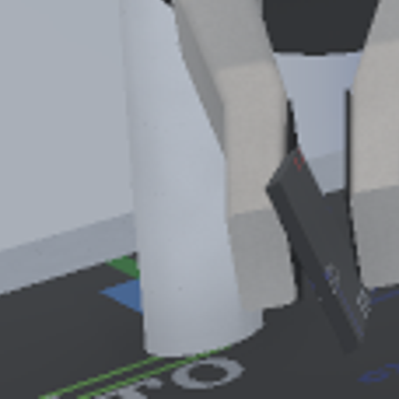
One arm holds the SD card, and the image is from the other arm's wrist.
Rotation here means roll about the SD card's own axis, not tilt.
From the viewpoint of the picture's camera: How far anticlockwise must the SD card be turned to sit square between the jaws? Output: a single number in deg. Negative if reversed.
-21
